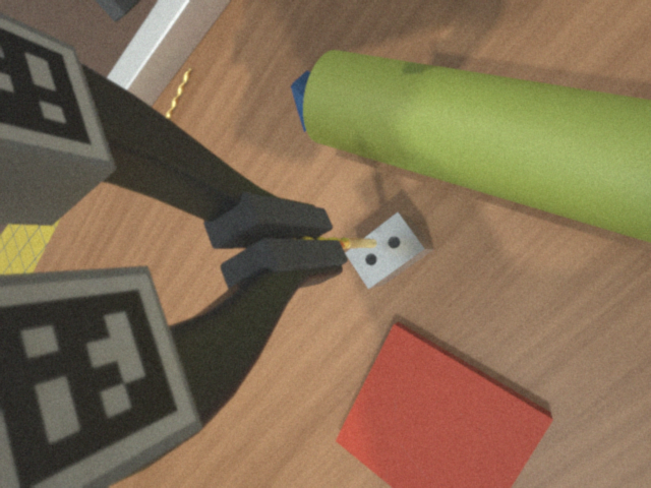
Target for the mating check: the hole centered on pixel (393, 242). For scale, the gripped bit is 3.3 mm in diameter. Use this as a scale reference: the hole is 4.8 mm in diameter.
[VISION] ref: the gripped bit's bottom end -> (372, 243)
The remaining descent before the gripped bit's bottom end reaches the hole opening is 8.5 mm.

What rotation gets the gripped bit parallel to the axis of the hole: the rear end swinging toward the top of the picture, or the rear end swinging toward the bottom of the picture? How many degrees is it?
1° up

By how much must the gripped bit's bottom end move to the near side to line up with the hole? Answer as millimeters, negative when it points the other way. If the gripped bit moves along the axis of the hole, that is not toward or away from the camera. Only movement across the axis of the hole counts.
5.2

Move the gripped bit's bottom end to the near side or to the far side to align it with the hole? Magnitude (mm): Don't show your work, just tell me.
5.2 mm to the near side
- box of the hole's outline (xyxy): [387, 236, 400, 248]
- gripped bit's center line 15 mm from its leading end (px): (358, 243)
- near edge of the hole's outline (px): (400, 243)
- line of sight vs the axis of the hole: 16°
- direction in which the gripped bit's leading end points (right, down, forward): [0.43, 0.00, 0.90]
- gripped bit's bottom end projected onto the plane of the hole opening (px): (380, 243)
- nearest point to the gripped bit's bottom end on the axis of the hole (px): (387, 241)
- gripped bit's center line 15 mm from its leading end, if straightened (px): (357, 242)
